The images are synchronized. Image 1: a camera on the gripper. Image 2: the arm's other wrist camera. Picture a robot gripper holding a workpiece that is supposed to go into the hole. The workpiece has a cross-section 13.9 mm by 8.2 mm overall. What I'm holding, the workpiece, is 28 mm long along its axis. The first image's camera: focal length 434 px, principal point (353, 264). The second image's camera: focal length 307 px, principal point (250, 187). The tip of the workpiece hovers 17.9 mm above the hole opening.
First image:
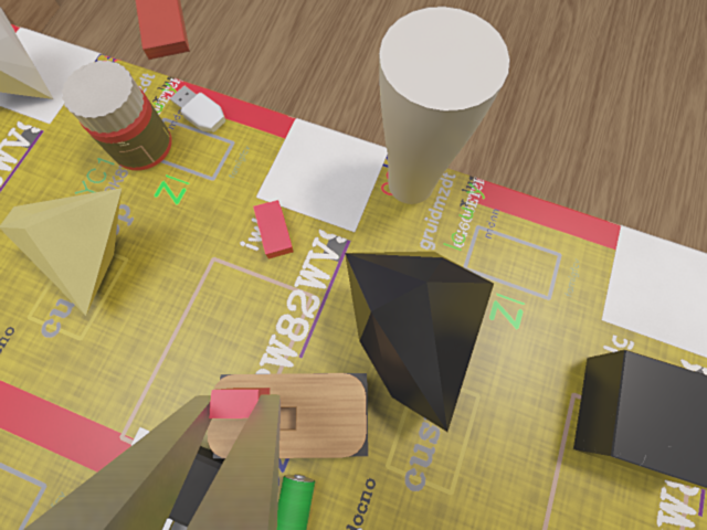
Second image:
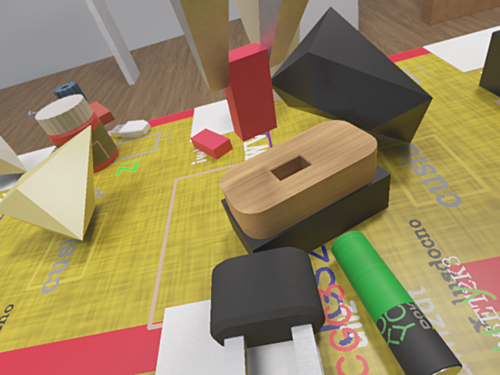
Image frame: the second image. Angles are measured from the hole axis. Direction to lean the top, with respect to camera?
Away from the camera.

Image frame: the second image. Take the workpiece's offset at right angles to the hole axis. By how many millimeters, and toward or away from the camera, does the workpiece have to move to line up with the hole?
3.9 mm toward the camera.

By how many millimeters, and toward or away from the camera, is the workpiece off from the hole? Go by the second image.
3.9 mm away from the camera.

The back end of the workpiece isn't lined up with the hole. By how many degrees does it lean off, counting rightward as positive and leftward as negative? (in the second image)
+4°

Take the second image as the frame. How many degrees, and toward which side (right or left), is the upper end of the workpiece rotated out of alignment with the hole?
4° to the right
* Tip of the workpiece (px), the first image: (250, 399)
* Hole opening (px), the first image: (277, 418)
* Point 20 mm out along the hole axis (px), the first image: (268, 420)
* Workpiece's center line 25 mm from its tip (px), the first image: (236, 403)
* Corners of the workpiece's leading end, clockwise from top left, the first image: (231, 387), (270, 387), (269, 411), (230, 411)
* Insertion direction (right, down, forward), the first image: [0.00, 0.31, 0.95]
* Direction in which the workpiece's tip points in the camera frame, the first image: [-0.06, 0.25, 0.97]
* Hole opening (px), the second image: (290, 167)
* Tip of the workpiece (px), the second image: (255, 129)
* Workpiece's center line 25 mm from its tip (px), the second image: (243, 62)
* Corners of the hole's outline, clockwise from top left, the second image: (269, 169), (299, 154), (311, 164), (280, 180)
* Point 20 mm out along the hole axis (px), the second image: (281, 123)
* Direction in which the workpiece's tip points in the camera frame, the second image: [0.17, 0.71, 0.68]
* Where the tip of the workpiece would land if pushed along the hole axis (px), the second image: (265, 166)
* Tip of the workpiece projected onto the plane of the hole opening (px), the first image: (260, 400)

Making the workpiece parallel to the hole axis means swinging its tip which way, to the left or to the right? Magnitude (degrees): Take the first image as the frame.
Right, 3°

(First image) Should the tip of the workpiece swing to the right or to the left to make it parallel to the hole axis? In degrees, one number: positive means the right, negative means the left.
3
